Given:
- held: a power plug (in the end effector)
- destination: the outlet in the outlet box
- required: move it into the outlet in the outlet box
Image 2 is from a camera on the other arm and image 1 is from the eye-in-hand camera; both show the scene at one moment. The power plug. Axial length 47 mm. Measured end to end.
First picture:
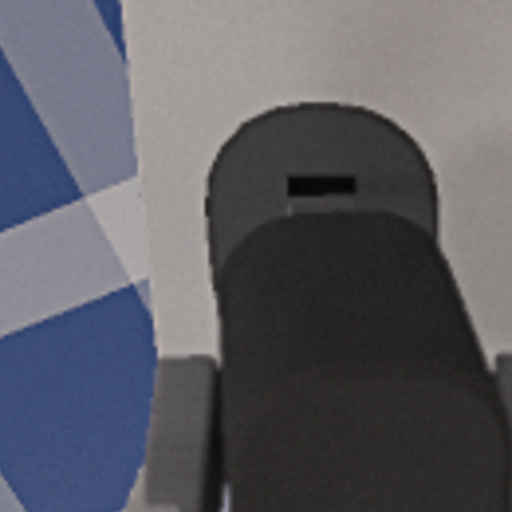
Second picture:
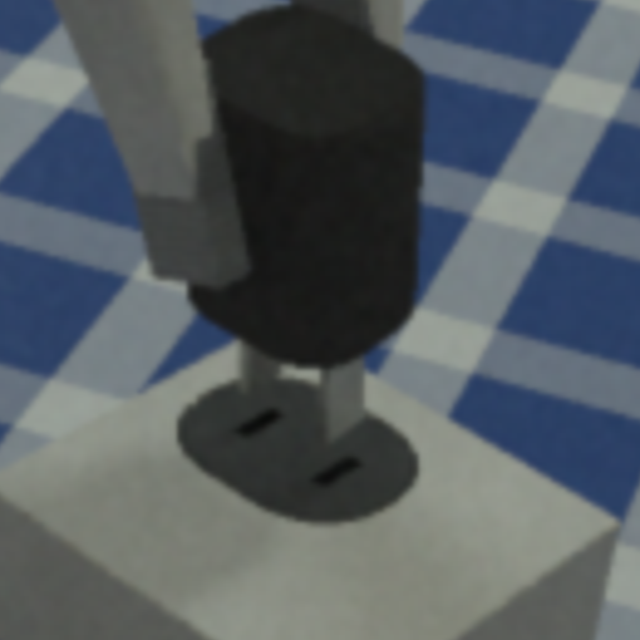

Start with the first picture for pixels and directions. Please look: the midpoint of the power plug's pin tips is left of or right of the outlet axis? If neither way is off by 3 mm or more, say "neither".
neither

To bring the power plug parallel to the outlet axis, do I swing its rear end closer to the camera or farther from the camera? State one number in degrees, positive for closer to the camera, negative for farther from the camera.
-1.0
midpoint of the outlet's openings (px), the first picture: (323, 243)
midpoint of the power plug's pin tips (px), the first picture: (322, 266)
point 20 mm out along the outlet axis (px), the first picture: (314, 325)
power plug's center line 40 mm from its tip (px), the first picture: (364, 467)
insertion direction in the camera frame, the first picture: [-0.02, -0.49, 0.87]
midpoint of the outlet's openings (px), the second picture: (297, 446)
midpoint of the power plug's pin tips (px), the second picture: (301, 407)
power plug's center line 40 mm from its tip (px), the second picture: (301, 125)
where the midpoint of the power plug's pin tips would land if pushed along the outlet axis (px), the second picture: (296, 446)
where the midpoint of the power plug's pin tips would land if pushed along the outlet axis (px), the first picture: (324, 243)
